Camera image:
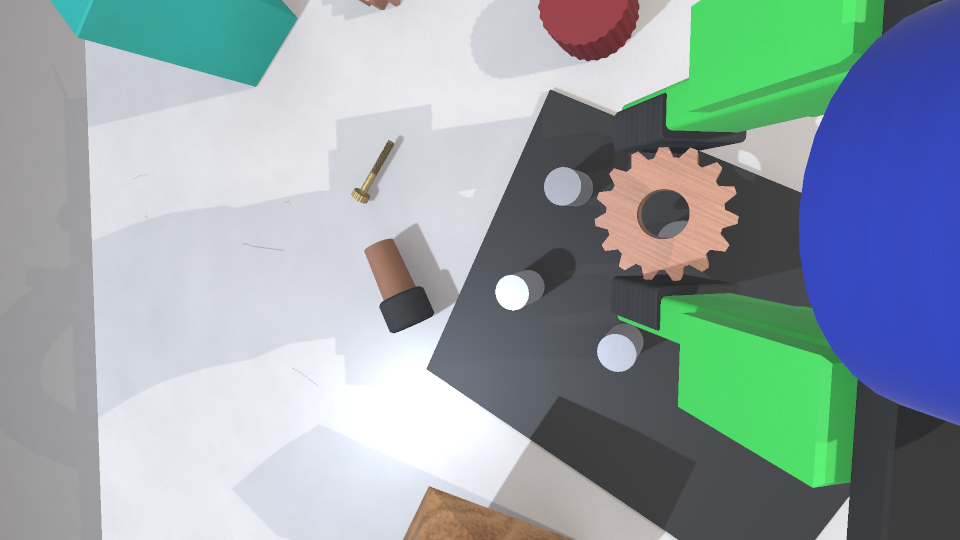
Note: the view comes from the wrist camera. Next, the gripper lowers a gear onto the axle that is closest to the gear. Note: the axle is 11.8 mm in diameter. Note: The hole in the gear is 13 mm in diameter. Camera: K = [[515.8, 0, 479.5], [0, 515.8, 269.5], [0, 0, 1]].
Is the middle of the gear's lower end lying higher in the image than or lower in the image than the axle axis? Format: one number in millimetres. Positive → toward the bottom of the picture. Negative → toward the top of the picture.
-7.9
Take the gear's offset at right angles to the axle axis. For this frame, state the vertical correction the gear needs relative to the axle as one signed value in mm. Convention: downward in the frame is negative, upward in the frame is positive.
-7.9 mm
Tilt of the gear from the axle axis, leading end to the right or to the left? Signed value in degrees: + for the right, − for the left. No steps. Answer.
0
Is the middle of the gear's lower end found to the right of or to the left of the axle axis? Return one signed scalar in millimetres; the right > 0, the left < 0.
-3.2
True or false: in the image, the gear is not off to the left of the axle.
False
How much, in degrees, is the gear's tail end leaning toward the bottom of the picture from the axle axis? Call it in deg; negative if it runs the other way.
0
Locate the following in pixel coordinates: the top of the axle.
(678, 241)
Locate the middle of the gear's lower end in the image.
(666, 214)
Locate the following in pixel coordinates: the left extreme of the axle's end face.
(656, 241)
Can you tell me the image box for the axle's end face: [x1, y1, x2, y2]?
[657, 221, 700, 262]
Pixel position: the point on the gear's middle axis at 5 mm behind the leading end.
(664, 214)
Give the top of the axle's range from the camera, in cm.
15.8 cm
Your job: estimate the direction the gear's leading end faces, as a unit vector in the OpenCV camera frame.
[0.42, -0.10, 0.90]
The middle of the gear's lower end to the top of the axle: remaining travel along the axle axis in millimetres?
Hard to tell from nearly end-on: probably 0 to 8 mm. A look from the side would help.
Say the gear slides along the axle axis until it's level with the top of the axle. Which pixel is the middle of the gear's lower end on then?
(667, 214)
